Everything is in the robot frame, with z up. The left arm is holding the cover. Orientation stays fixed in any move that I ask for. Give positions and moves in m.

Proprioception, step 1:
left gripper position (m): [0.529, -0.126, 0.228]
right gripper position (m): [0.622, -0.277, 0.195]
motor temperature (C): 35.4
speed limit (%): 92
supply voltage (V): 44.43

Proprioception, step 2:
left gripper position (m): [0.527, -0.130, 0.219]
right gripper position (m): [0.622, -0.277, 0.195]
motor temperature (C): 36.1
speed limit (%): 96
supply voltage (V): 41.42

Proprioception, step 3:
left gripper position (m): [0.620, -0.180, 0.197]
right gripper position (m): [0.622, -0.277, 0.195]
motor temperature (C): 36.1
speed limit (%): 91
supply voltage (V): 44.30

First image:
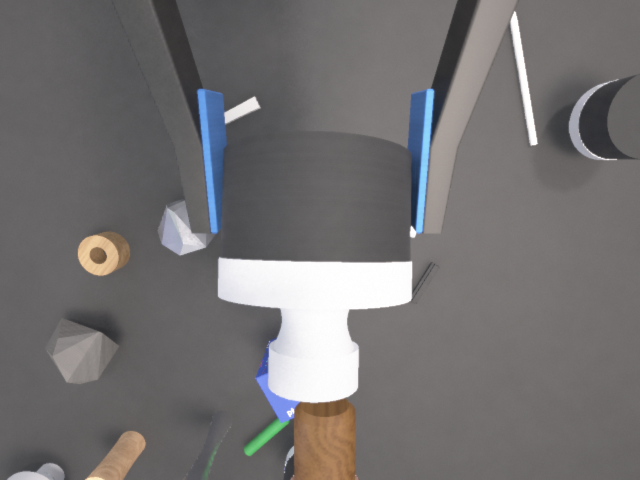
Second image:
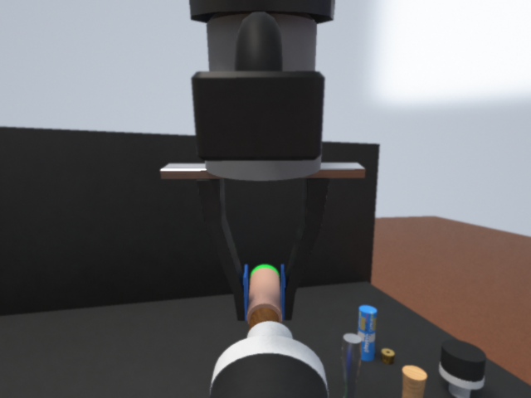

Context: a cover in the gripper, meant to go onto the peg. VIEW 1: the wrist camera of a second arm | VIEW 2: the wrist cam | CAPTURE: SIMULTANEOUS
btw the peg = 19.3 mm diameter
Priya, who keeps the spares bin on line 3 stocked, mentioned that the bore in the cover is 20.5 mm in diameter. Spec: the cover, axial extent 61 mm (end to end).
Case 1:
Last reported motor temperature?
36.1 C
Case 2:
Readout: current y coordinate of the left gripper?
-0.180 m
